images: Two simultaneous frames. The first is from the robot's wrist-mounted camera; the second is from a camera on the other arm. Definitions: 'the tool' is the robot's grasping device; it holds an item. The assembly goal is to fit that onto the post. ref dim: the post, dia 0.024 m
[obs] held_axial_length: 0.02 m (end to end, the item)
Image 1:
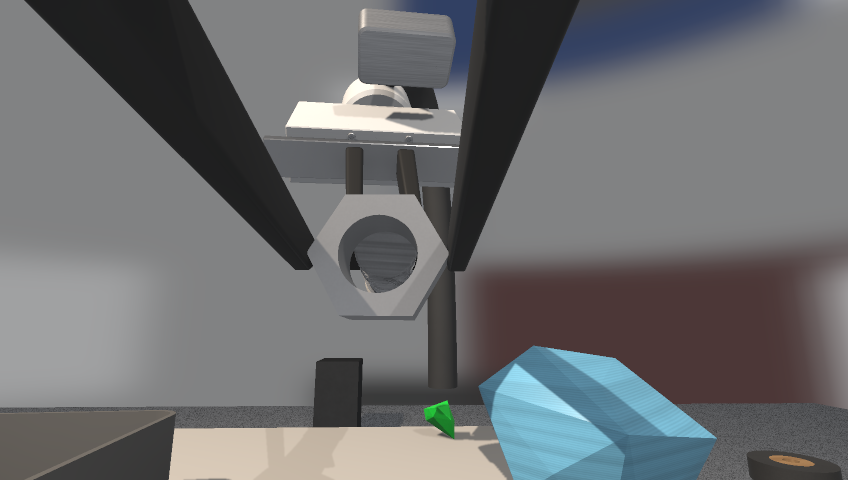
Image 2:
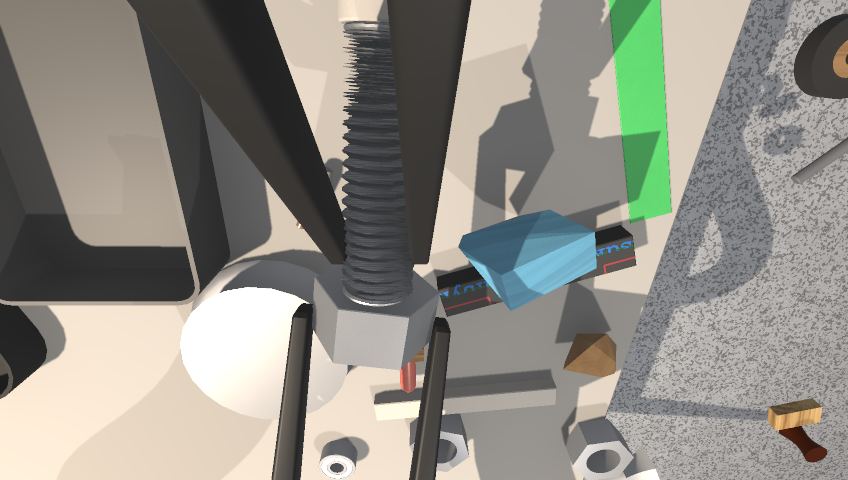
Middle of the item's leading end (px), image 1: (384, 265)
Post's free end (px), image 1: (385, 246)
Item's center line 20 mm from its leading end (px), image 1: (377, 253)
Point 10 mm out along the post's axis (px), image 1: (385, 239)
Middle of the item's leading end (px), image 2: (378, 284)
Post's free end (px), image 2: (377, 289)
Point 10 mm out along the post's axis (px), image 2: (376, 315)
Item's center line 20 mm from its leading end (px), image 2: (371, 332)
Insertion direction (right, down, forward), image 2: [0.07, -0.93, -0.36]
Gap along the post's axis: 1.9 mm
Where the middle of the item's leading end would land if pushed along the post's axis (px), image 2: (378, 279)
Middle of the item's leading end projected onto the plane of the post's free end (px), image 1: (384, 266)
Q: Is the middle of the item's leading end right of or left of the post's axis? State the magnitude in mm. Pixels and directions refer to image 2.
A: Right, 0.2 mm
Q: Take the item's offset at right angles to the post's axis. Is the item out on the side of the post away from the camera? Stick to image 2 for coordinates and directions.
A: Yes
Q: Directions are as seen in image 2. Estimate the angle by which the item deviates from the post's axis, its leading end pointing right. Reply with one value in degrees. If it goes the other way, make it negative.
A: +5
